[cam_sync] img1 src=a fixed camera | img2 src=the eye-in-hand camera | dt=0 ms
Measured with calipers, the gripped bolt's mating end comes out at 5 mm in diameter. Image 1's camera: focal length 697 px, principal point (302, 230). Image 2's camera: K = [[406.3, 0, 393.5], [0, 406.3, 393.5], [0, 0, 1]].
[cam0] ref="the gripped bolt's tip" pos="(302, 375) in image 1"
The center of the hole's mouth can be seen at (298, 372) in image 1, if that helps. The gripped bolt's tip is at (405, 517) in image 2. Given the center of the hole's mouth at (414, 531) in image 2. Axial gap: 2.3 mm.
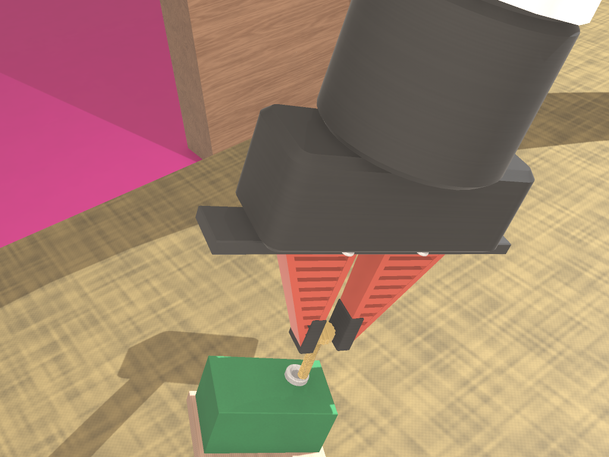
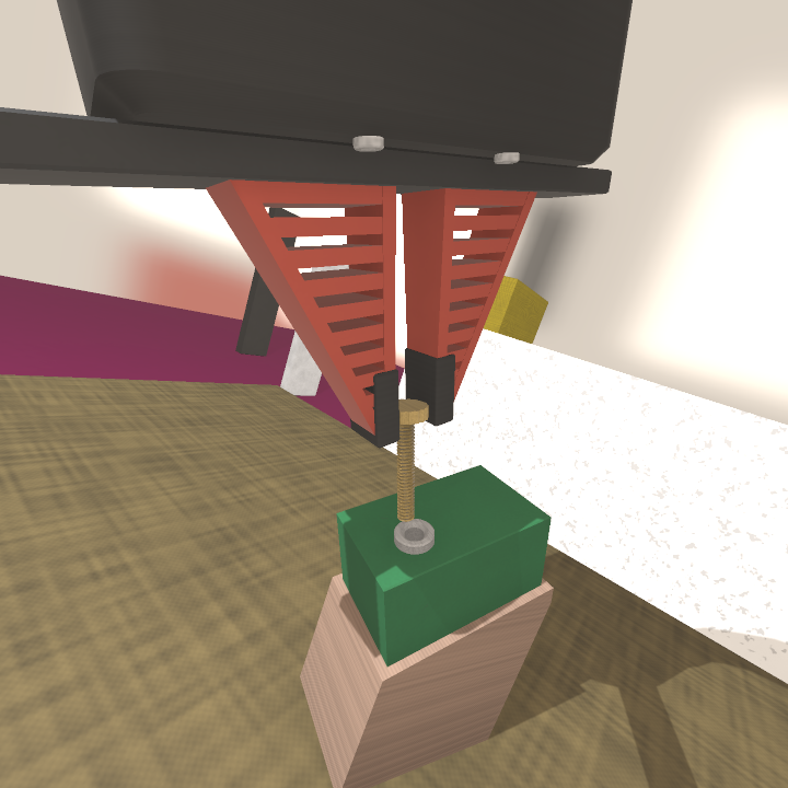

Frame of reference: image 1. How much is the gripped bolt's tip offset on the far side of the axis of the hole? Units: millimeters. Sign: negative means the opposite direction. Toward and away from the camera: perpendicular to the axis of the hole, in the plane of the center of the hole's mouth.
-3
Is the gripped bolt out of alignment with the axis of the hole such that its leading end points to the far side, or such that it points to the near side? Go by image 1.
Far side
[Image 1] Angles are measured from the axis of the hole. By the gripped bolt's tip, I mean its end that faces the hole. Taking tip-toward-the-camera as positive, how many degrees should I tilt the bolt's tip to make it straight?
7 degrees
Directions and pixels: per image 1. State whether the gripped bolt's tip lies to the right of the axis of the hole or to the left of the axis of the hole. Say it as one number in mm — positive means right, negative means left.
2
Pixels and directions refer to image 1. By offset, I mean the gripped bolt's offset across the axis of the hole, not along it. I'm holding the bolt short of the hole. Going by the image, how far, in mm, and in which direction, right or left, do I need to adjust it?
2 mm, left
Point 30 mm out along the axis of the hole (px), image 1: (318, 326)
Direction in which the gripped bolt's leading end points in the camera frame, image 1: [-0.26, 0.73, 0.63]
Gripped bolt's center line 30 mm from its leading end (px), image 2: (405, 416)
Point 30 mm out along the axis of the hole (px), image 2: (413, 435)
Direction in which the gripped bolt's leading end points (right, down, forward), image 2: [0.01, 0.97, 0.26]
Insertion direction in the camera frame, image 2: [0.02, 0.92, 0.38]
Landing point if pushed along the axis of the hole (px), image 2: (405, 523)
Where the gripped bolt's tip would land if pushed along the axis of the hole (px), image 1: (301, 378)
